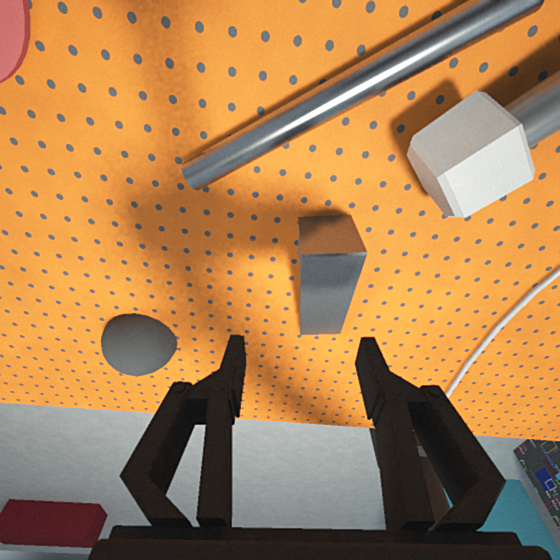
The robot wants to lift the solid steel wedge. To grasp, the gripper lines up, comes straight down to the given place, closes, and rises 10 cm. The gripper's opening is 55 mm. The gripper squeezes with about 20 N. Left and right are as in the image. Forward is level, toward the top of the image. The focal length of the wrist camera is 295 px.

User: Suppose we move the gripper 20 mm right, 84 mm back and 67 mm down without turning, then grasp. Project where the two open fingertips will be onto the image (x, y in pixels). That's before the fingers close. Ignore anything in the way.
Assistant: [284, 352] and [349, 353]

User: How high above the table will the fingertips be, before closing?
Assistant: 22 mm

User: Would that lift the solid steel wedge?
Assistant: No.

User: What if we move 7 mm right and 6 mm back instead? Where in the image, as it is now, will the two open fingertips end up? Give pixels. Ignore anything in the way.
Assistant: [259, 356] and [368, 357]

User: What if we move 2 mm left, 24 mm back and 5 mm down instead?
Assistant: [245, 370] and [344, 372]

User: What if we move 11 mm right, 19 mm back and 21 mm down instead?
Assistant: [270, 342] and [364, 344]

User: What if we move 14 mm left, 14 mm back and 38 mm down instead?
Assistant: [231, 315] and [319, 317]

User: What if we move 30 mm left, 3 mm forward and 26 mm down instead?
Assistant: [196, 309] and [295, 310]

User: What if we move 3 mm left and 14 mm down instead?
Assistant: [243, 327] and [346, 329]

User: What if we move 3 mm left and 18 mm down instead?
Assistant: [243, 322] and [345, 324]

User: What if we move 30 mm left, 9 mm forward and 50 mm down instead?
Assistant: [204, 275] and [294, 276]
